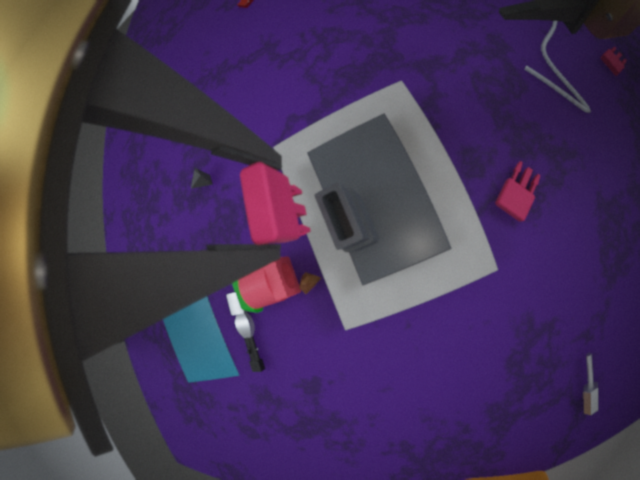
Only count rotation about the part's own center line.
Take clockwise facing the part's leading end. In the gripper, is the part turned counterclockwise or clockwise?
clockwise
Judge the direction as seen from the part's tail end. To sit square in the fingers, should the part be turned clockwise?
yes
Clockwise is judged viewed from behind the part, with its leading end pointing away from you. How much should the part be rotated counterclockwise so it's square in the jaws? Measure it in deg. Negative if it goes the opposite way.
-12.7
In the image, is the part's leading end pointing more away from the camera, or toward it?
away
